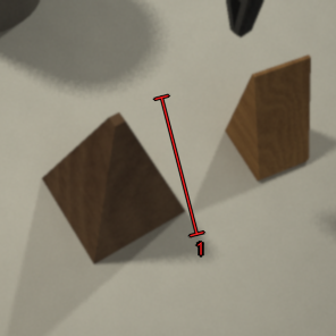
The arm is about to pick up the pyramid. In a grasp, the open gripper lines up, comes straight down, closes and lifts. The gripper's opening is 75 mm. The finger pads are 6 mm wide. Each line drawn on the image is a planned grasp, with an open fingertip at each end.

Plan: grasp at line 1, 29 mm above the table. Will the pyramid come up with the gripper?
No.
